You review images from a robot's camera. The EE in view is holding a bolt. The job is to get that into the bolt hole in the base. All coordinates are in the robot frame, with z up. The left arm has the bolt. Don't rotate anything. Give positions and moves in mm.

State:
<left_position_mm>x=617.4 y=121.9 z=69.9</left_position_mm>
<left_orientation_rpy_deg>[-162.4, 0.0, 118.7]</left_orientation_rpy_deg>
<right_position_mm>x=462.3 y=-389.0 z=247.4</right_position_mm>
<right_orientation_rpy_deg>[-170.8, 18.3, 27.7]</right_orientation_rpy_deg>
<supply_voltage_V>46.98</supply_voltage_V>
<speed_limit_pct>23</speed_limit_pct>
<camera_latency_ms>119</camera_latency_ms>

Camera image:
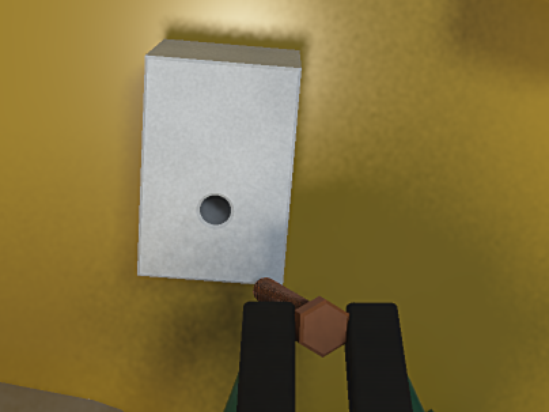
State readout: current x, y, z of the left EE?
x=617.4 y=121.9 z=69.9
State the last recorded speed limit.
23%
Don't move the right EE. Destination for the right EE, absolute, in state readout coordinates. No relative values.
x=462.3 y=-389.0 z=247.4
